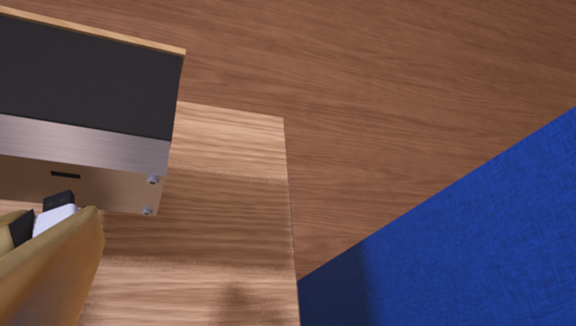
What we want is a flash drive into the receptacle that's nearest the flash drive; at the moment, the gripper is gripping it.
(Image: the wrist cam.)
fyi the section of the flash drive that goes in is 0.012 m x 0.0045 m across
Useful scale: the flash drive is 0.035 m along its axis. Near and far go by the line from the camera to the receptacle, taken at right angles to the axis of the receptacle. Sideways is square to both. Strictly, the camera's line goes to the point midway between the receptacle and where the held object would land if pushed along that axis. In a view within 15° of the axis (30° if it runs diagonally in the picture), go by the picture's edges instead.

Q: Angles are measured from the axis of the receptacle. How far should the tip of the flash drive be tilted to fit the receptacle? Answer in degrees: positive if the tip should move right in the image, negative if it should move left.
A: +9°

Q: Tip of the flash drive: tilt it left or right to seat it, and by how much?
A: Right by 9°

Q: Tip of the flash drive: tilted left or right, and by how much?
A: Left by 9°

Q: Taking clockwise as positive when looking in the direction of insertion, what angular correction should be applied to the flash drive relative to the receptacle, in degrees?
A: 24°

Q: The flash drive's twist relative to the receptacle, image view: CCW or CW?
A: CCW

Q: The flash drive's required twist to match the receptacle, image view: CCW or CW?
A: CW

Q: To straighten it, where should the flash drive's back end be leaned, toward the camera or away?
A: It should be leaned away from the camera.

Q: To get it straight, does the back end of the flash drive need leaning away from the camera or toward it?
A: Away from the camera

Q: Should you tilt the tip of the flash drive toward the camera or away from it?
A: toward
